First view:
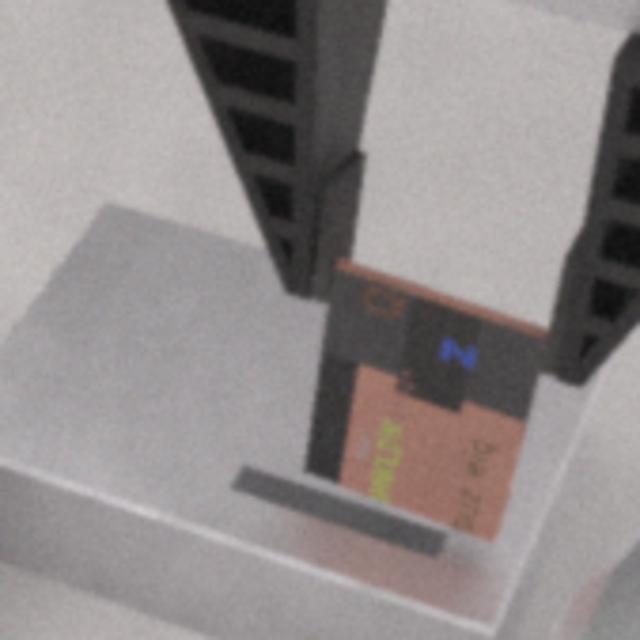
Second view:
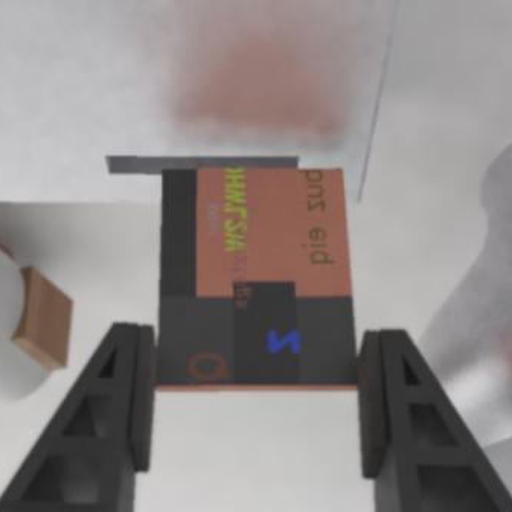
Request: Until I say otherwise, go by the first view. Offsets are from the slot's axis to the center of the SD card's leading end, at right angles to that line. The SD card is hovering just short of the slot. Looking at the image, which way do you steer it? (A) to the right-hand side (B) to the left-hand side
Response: B
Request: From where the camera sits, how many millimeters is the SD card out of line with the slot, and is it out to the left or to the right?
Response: 7.1 mm, to the right
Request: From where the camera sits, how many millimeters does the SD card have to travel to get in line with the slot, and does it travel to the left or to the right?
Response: 7.1 mm, to the left
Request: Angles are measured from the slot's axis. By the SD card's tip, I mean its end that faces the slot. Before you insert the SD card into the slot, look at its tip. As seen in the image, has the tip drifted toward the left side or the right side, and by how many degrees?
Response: The left side, 2 degrees
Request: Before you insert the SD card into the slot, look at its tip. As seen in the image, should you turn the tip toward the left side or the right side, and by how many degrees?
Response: The right side, 2 degrees
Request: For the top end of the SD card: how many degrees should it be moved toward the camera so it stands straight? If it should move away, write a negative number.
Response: +2°
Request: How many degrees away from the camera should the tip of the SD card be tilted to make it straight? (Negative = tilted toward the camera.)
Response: 2°
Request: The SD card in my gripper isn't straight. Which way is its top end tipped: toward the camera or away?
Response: Away from the camera.
